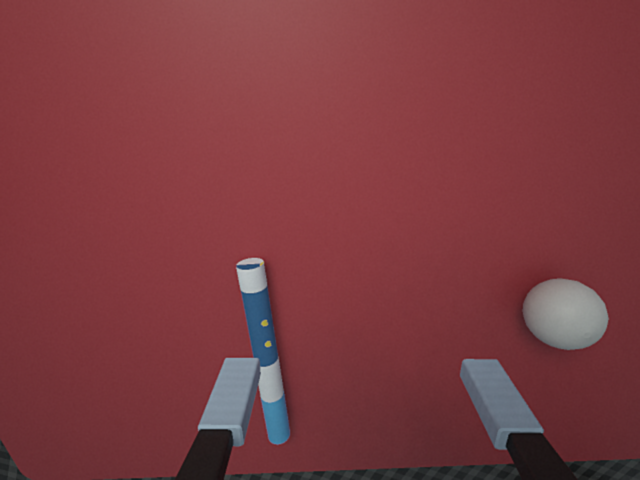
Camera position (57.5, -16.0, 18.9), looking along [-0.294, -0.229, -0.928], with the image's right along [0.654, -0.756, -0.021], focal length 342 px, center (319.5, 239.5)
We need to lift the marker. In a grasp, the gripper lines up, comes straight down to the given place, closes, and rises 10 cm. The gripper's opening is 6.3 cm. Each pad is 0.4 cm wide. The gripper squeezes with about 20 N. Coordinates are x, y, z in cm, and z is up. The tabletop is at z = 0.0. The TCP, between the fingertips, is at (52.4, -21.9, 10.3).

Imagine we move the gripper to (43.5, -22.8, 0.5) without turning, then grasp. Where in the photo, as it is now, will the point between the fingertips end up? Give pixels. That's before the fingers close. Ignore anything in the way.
(264, 345)

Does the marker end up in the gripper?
Yes.

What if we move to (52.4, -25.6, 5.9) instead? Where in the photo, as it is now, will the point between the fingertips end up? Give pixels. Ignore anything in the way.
(410, 340)

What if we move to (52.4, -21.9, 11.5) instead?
(363, 397)
